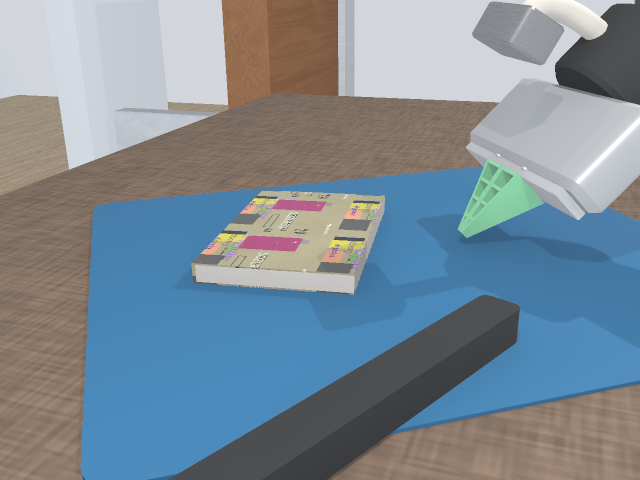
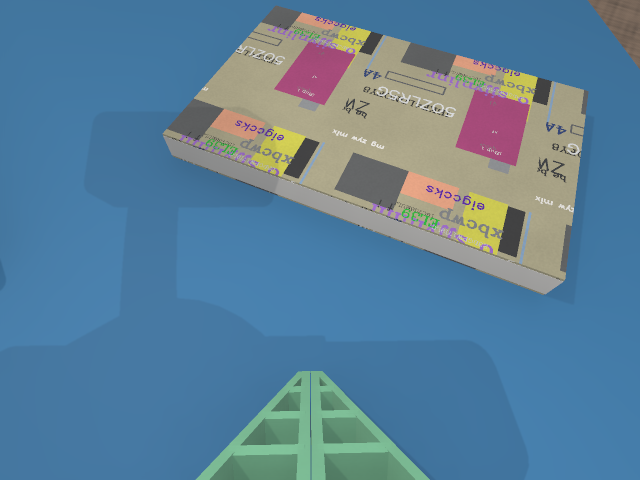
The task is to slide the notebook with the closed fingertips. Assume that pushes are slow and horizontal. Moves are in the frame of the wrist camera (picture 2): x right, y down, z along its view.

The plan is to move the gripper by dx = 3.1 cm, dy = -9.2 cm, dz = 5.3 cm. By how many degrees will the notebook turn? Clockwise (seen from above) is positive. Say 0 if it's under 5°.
0

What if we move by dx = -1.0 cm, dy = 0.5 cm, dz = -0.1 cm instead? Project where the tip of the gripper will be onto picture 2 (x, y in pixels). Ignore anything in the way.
[271, 398]

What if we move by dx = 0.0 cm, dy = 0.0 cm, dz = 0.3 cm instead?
[310, 375]

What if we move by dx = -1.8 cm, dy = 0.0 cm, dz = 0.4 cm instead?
[246, 374]
